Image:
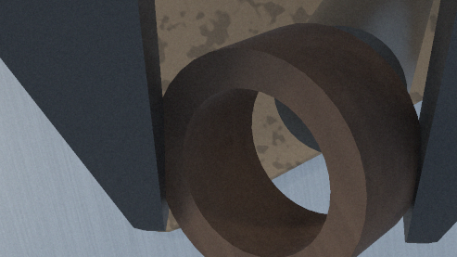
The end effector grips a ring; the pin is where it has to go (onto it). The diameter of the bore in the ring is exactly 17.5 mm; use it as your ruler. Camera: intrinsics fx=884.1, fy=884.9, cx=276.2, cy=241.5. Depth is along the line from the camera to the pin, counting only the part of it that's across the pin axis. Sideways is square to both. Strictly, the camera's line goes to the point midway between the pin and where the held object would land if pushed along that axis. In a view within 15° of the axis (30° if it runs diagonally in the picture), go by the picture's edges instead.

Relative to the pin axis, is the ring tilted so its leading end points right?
yes
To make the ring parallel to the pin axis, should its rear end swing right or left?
right
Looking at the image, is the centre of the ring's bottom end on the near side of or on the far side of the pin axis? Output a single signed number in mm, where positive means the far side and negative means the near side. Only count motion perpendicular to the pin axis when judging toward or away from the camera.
0
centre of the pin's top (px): (339, 93)
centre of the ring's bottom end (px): (318, 139)
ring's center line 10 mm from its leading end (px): (267, 167)
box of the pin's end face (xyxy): [273, 26, 406, 155]
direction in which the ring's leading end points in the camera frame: [0.54, -0.38, 0.75]
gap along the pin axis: 15 mm
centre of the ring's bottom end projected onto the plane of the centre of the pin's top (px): (339, 94)
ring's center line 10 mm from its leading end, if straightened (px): (300, 175)
